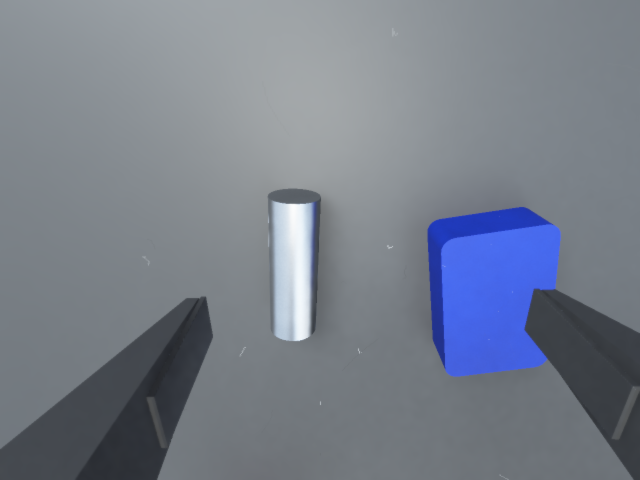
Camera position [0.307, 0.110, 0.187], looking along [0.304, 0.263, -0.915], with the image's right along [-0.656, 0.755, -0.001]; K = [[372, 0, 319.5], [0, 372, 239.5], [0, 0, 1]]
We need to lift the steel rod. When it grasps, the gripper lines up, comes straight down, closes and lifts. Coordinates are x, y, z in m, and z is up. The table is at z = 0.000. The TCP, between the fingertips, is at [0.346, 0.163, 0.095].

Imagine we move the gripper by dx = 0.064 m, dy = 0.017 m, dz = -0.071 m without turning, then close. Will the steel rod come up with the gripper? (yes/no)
no

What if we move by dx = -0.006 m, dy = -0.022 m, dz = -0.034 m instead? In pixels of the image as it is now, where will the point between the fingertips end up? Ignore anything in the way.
[325, 214]

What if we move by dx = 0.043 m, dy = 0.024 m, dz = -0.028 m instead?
[329, 371]

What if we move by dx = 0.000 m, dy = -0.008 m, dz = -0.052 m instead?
[339, 229]

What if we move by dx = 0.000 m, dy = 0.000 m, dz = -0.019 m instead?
[361, 280]

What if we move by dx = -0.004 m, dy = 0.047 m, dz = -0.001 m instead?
[479, 383]

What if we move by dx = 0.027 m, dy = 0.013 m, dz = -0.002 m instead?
[341, 383]

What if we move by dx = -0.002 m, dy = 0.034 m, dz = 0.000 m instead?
[449, 367]

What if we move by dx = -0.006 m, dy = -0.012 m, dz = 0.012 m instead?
[356, 300]
